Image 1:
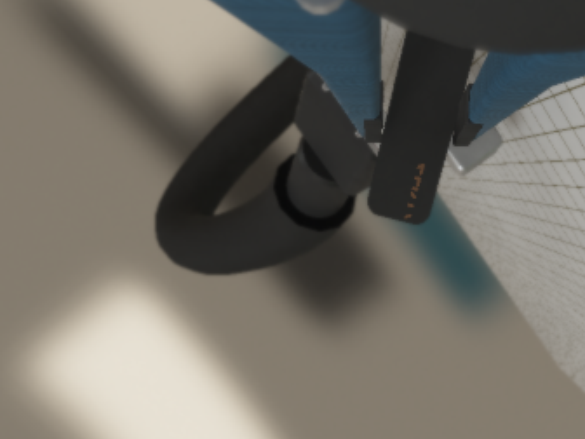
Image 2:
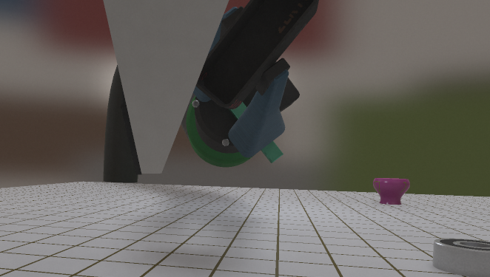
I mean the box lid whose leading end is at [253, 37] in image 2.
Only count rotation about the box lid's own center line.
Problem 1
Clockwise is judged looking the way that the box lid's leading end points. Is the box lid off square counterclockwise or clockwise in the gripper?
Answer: clockwise
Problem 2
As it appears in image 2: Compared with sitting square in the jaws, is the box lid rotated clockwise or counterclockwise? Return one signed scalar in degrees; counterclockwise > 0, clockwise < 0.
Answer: 12
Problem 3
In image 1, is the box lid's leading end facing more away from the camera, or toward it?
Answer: away
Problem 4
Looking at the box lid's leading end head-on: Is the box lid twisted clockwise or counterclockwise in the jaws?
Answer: counterclockwise
